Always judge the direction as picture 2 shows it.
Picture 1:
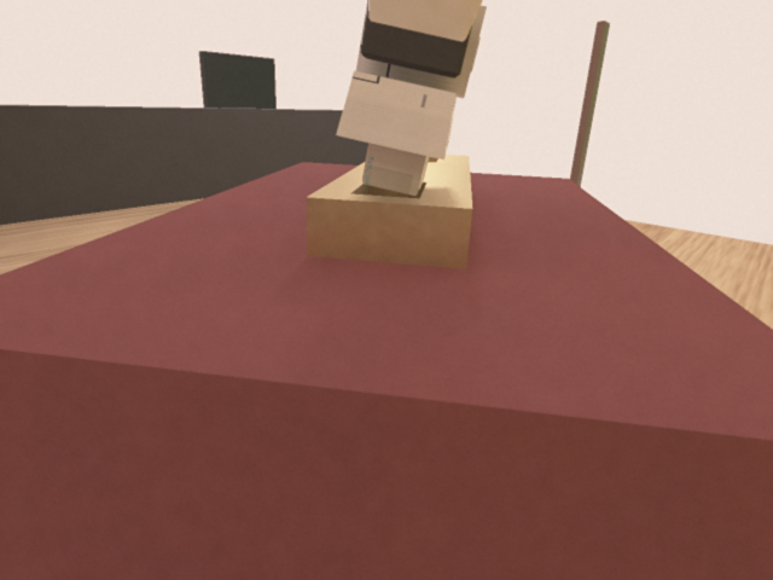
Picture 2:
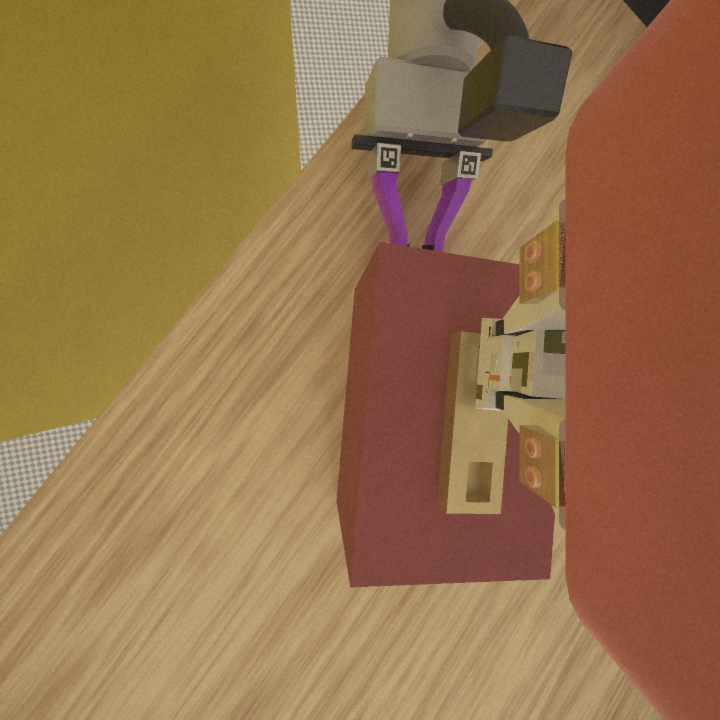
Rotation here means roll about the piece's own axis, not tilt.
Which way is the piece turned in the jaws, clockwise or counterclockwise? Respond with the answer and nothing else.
clockwise
